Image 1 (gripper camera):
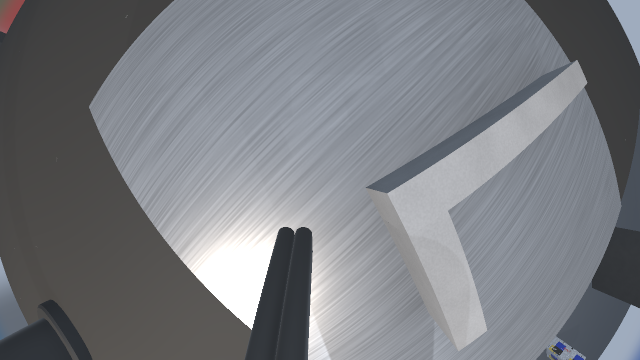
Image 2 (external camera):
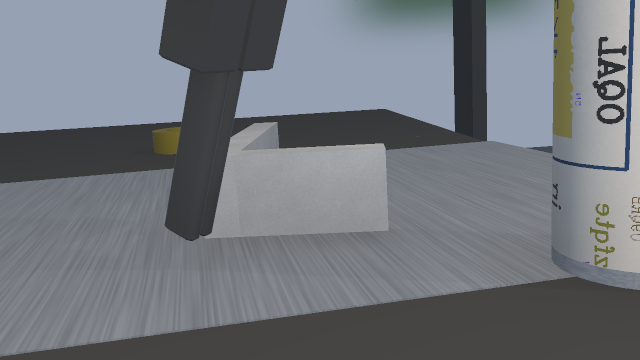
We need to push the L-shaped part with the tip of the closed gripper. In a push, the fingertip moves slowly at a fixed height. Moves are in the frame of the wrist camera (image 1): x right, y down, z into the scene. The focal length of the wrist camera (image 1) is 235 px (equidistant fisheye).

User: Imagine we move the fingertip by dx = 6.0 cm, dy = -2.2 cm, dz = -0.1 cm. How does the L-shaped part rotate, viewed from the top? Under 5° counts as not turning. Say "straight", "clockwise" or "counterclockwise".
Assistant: straight

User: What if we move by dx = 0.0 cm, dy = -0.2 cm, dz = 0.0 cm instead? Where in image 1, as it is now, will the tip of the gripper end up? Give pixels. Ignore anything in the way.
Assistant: (295, 236)
